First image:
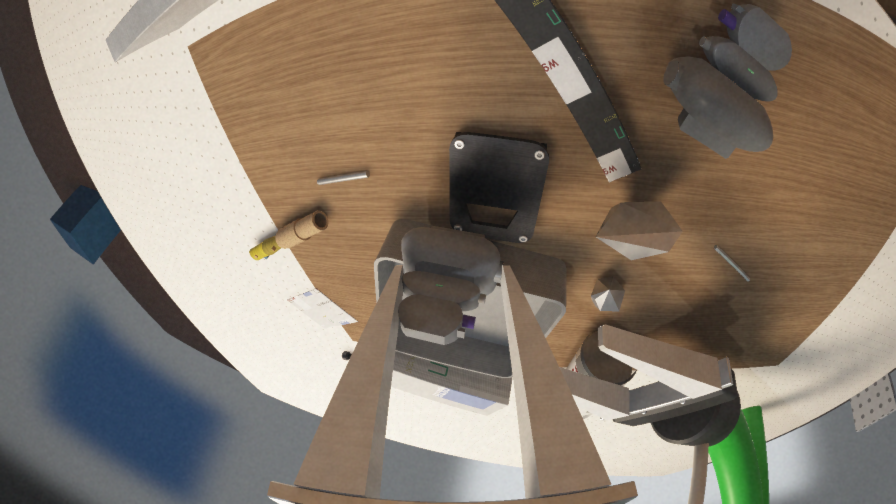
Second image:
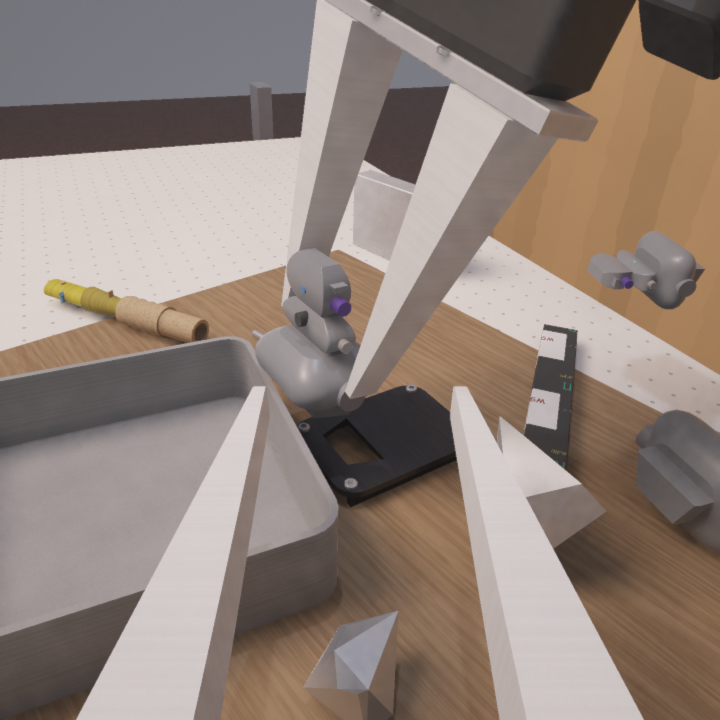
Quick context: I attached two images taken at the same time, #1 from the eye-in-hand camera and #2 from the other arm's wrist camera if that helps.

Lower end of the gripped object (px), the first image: (458, 239)
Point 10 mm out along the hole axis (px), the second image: (350, 425)
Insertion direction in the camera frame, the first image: [0.21, -0.72, 0.66]
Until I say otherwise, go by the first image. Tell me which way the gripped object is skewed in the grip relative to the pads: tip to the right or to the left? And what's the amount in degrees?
Right, 14 deg
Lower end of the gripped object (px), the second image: (316, 401)
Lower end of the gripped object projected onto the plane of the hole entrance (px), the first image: (463, 222)
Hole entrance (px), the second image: (349, 443)
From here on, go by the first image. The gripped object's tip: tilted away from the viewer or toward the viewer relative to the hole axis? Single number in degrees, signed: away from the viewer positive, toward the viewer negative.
2
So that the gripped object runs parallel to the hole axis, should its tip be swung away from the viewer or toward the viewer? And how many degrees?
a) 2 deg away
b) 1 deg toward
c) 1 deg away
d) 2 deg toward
d
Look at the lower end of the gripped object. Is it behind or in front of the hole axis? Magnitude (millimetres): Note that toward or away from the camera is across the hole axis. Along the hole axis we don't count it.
Behind, 9.4 mm
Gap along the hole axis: 14.9 mm
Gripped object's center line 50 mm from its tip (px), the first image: (434, 309)
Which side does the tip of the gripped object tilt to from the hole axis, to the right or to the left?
Right
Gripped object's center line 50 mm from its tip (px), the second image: (317, 295)
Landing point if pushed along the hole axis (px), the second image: (317, 428)
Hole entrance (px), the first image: (490, 216)
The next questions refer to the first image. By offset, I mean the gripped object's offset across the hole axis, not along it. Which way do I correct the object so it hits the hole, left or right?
right
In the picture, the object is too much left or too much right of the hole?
Too much left
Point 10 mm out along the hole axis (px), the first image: (487, 228)
